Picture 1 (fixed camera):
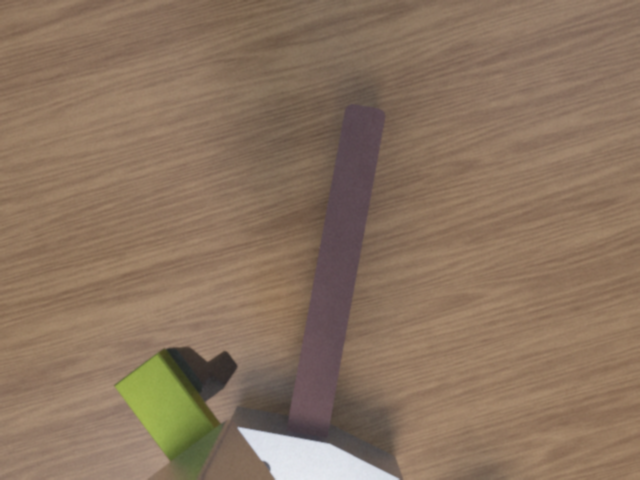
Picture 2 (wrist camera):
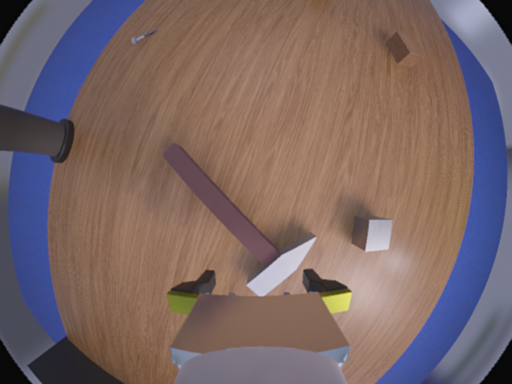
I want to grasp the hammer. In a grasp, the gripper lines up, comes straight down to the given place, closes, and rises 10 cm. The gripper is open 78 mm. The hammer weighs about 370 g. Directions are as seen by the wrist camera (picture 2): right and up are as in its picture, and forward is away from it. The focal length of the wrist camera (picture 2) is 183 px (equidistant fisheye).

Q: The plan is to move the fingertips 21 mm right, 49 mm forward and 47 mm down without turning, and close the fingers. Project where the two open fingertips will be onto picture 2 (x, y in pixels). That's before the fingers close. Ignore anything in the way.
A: [243, 293] and [306, 291]

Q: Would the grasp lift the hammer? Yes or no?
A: No

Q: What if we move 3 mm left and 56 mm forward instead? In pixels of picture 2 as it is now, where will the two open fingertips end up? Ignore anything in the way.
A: [223, 257] and [289, 256]

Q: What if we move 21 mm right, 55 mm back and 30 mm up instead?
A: [228, 274] and [358, 265]
